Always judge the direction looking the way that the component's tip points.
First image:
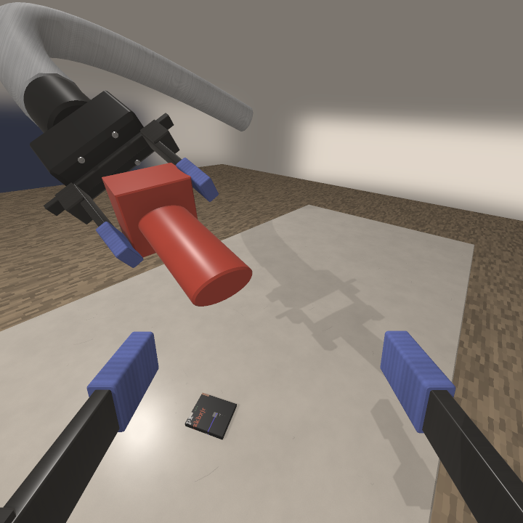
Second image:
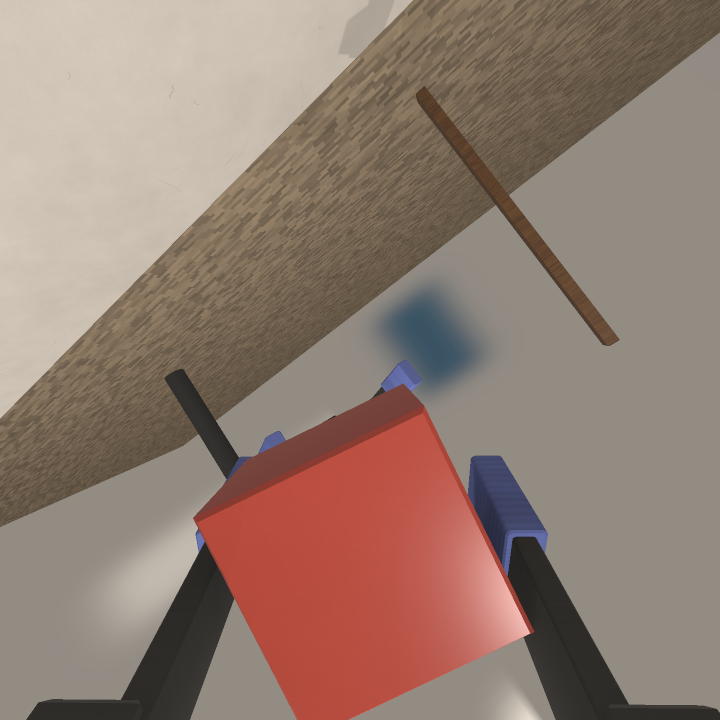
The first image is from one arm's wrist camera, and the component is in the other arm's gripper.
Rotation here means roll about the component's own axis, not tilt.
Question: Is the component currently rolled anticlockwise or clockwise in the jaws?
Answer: anticlockwise
